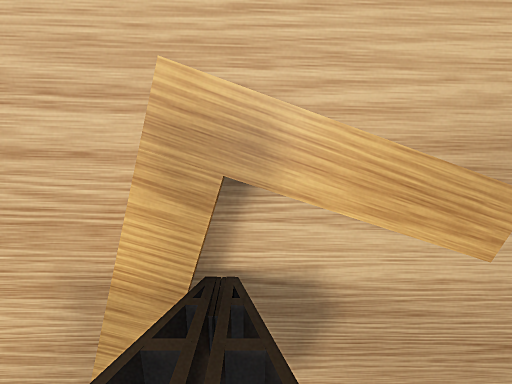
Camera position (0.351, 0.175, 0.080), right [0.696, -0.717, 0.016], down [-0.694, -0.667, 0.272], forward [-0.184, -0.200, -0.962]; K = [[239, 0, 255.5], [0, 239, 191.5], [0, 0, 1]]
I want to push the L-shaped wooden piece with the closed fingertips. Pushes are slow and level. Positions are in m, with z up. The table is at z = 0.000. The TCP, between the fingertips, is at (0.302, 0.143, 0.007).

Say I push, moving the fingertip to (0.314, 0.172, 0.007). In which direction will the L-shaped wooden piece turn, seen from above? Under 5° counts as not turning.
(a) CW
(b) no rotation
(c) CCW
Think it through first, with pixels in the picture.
The push goes from (222, 293) to (181, 218).
In the picture, it goes mostly up.
The center of mass is at (252, 221).
The push's line passes left of the center of mass.
Pushing up, left of the center of mass, turns it clockwise.
Answer: a
